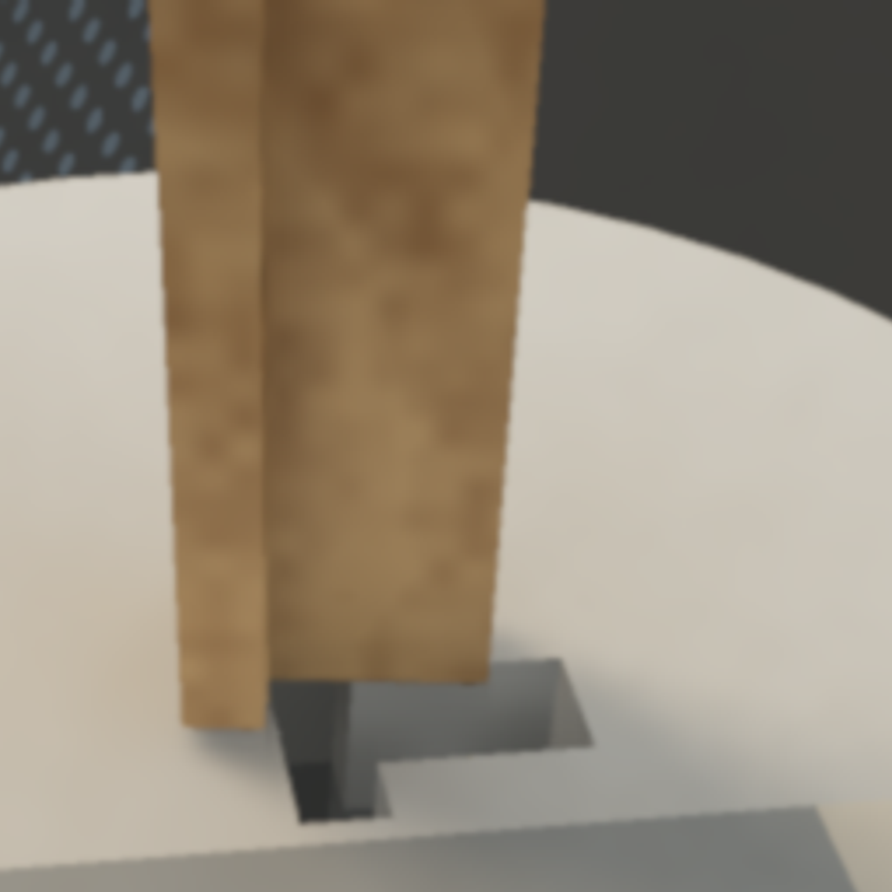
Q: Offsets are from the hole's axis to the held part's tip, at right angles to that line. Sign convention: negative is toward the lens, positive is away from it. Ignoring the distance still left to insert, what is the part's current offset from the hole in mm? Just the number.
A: 2.0
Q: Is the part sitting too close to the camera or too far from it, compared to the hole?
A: Too far
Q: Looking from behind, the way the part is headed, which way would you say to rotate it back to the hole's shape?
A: Counterclockwise.
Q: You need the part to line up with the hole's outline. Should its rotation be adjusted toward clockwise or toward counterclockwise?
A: It should be adjusted toward counterclockwise.
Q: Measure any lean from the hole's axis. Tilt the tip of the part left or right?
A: Left
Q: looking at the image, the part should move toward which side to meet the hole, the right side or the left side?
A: the right side
